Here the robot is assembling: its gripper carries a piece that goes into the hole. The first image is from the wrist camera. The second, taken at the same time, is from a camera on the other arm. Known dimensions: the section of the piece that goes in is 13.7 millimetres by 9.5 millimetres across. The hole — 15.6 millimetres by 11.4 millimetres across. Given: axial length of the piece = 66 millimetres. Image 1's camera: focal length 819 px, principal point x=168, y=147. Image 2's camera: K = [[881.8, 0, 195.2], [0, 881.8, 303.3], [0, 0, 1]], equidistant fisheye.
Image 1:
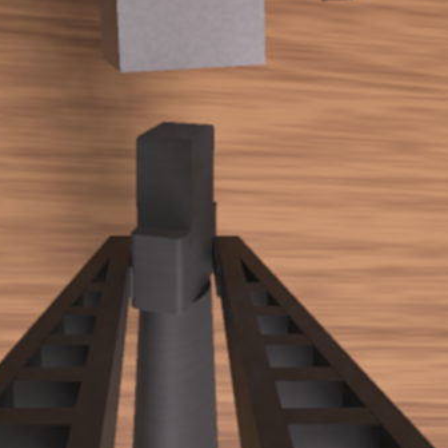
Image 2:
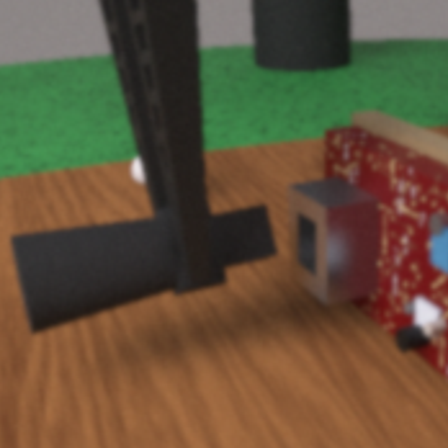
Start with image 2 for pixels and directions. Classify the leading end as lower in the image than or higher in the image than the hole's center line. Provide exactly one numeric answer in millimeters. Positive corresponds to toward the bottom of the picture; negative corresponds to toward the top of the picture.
-5
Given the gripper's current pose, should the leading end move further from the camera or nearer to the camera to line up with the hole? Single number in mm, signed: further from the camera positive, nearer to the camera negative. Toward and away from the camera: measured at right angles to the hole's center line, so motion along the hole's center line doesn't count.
+1
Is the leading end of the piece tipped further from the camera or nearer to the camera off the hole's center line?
Nearer
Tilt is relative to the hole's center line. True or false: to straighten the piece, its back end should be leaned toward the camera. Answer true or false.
true
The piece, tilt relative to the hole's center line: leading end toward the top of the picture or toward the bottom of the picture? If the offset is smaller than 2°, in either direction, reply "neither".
neither
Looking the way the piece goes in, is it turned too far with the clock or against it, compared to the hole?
Against it
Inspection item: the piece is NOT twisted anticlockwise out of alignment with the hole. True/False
False
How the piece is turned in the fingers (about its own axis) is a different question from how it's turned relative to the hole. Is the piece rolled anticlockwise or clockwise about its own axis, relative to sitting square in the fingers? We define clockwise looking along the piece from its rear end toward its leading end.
Anticlockwise
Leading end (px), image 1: x=176, y=129
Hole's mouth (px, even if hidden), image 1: x=177, y=61
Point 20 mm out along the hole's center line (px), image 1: x=181, y=175
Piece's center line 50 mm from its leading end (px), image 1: x=175, y=403
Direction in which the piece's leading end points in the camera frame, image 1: [0.00, -0.98, -0.22]
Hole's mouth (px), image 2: x=306, y=243
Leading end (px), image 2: x=267, y=231
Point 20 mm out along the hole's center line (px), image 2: x=238, y=257
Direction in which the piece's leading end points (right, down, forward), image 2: [0.94, -0.22, 0.24]
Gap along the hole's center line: 11 mm
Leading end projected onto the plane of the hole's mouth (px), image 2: x=304, y=224
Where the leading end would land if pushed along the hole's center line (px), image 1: x=174, y=64
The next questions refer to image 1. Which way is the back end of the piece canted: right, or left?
It's canted left.
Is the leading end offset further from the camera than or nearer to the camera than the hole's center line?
Nearer
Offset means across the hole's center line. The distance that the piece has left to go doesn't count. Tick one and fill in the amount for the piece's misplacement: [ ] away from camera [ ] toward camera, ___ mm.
Toward camera, 5 mm
